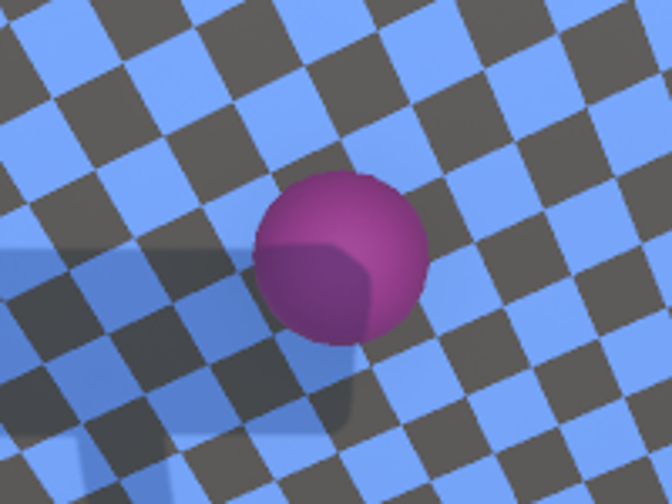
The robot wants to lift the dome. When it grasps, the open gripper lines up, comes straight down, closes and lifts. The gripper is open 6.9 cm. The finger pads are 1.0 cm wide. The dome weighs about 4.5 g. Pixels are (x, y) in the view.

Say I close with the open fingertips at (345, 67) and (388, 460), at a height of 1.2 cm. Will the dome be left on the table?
Yes.
